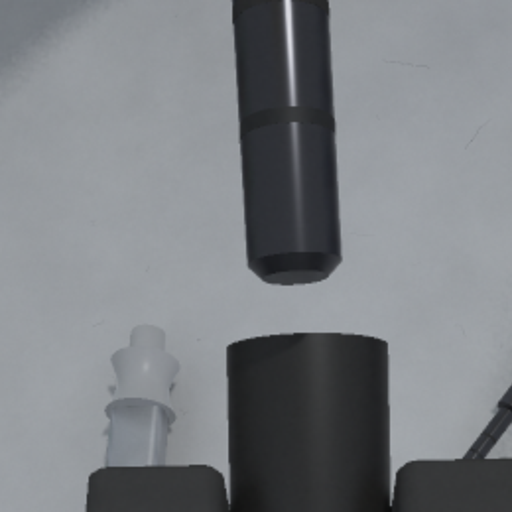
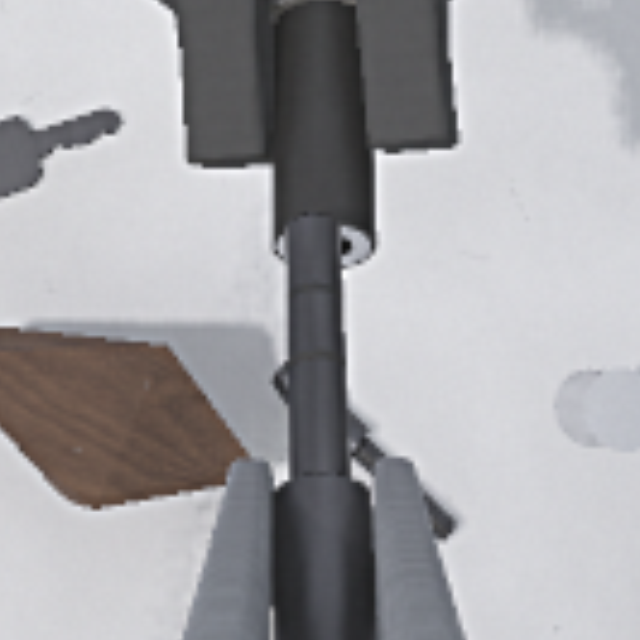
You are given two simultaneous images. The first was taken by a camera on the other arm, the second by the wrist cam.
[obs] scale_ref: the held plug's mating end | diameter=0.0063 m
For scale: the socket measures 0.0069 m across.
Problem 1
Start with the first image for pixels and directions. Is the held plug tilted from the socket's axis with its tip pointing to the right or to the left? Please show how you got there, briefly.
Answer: Tip at [295, 278]
10 mm back along its center line: [287, 125]
If it were straight, that would be at [292, 126]
The difference has a component of 5.2 px to the left
At about 15.1 px/mm, that's 5.2 / 15.1 = 0.3 mm
Its back end leans asin(0.3 / 10) = 2° that way, so its tip points to the right
Final answer: right
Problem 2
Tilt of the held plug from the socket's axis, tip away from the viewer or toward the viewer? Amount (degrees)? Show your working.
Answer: Tip at [295, 278]
10 mm back along its center line: [287, 125]
If it were straight, that would be at [292, 126]
The difference has a component of 1.7 px toward the viewer
At about 6.04 px/mm, that's 1.7 / 6.04 = 0.3 mm
Its back end leans asin(0.3 / 10) = 2° that way, so its tip points away from the viewer
Final answer: away, 2°
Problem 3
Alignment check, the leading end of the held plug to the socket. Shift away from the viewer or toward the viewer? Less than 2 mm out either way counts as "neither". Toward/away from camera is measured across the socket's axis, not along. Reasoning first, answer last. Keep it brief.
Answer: The first image: tip at [295, 278], socket at [307, 347]
The second image: tip at [312, 221], socket at [323, 246]
Let g be the gap along the axis, d the offset away from the first image's camera, and s the offset to the right in the first image
s ≈ -0.7 mm
In the first image it looks 4.6 mm out along the axis: 0.99 g - 0.17 d = 4.6
In the second image it looks -2.7 mm out along the axis: 0.9 g + 0.43 d + 0.08 s = -2.7
Solving: g = 2.6 mm, d = -11.7 mm
Final answer: away
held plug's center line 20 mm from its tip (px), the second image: [317, 396]
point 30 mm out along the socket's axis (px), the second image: [325, 511]
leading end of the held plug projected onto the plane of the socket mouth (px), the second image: [312, 199]
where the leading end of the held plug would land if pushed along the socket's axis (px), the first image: [296, 318]
